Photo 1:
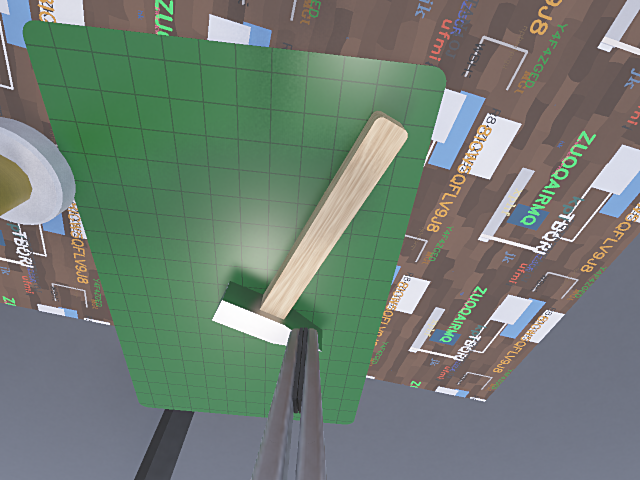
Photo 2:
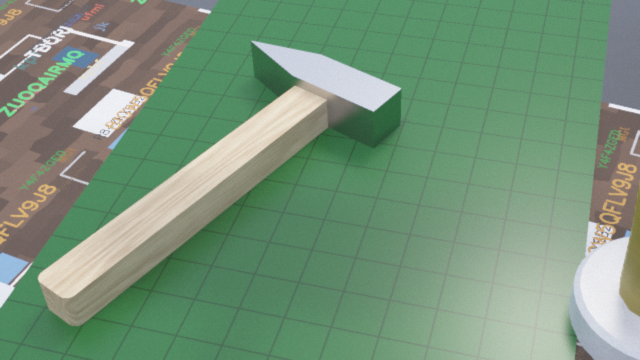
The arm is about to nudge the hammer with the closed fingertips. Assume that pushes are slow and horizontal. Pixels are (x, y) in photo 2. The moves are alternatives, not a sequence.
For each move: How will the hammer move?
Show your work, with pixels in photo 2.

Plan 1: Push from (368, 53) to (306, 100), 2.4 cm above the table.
Center of mass: (317, 103)
The line of the push goes through the center of mass.
That leaves almost no lever to turn it.
Answer: It slides along with almost no turn.

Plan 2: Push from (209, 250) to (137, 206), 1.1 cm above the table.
Center of mass: (317, 103)
Looking along the push, its line passes 14.0 cm left of the center of mass.
Pushing on the left turns it clockwise.
Answer: It slides, and turns clockwise by about 15° (seen from above).

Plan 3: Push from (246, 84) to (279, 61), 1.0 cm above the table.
Center of mass: (317, 103)
Looking along the push, its line passes 5.8 cm left of the center of mass.
Pushing on the left turns it clockwise.
Answer: It slides, and turns clockwise by about 15° (seen from above).

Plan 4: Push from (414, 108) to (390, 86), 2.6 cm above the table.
Center of mass: (317, 103)
Looking along the push, its line passes 4.4 cm right of the center of mass.
Pushing on the right turns it counterclockwise.
Answer: It slides, and turns counterclockwise by about 10° (seen from above).

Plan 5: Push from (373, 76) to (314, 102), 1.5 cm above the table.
Center of mass: (317, 103)
Looking along the push, its line passes 0.1 cm right of the center of mass.
That leaves almost no lever to turn it.
Answer: It slides along with almost no turn.

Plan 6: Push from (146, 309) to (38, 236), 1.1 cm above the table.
Center of mass: (317, 103)
Looking along the push, its line passes 19.2 cm left of the center of mass.
Pushing on the left turns it clockwise.
Answer: It slides, and turns clockwise by about 20° (seen from above).

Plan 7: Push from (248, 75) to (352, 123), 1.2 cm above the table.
Center of mass: (317, 103)
Looking along the push, its line passes 0.1 cm right of the center of mass.
The fingertip meets that side 74° from head-on, so it slides along it, and the force ends up right of the center of mass.
That turns it counterclockwise.
Answer: It slides, and turns counterclockwise by about 15° (seen from above).

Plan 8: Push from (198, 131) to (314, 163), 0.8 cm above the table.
Center of mass: (317, 103)
Looking along the push, its line passes 5.0 cm right of the center of mass.
Pushing on the right turns it counterclockwise.
Answer: It slides, and turns counterclockwise by about 40° (seen from above).
